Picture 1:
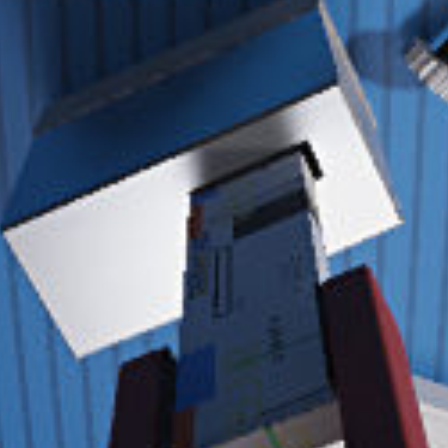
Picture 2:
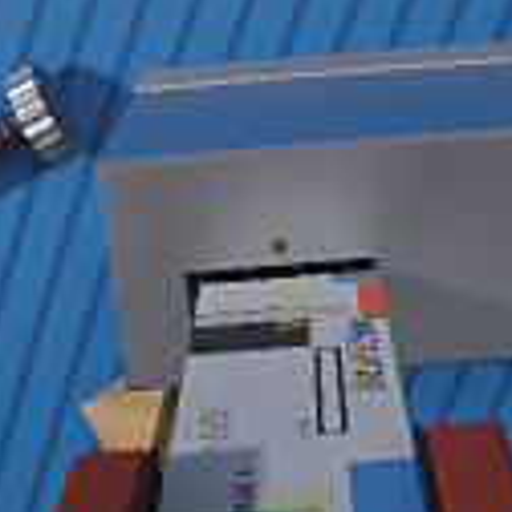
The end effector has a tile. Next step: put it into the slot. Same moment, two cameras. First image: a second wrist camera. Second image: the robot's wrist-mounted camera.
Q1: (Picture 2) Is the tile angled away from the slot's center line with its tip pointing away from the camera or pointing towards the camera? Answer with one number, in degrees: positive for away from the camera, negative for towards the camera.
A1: 0
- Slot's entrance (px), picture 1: (256, 184)
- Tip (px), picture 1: (251, 189)
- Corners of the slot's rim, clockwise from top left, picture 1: (186, 191), (308, 138), (326, 177), (205, 229)
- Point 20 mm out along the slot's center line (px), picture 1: (258, 227)
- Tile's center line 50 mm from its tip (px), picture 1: (257, 312)
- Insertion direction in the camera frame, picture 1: [-0.01, -0.30, 0.96]
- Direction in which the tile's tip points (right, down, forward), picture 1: [-0.01, -0.30, 0.95]
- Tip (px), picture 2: (291, 300)
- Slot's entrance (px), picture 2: (283, 295)
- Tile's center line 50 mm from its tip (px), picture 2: (291, 452)
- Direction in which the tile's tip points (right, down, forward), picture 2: [-0.05, -0.35, 0.94]
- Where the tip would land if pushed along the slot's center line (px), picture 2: (291, 295)
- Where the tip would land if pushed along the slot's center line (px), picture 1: (250, 186)
